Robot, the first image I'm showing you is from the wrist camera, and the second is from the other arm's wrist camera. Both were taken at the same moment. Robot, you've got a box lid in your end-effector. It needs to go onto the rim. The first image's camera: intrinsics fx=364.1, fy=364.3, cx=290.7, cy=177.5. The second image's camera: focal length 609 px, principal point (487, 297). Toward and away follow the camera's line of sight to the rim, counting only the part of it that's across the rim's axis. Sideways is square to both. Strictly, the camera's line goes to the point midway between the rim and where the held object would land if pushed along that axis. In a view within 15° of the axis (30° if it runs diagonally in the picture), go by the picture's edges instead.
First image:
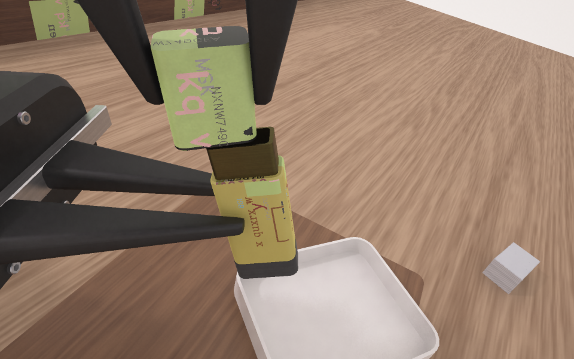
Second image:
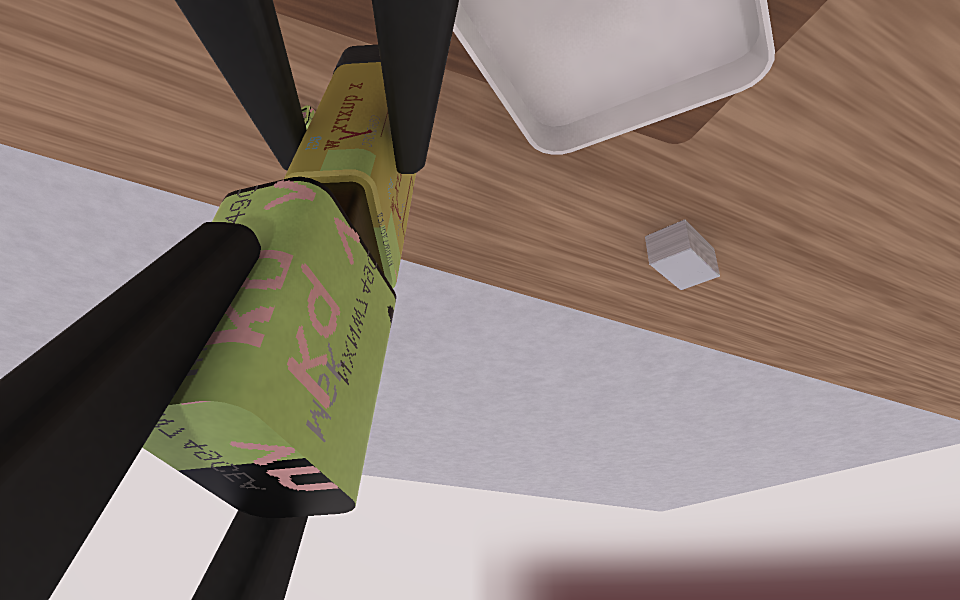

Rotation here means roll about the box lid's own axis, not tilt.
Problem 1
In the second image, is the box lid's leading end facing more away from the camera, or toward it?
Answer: Away
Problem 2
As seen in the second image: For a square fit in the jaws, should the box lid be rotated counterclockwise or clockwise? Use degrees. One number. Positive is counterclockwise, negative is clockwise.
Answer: -13
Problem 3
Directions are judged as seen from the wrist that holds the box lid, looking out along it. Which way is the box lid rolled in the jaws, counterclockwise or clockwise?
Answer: Counterclockwise
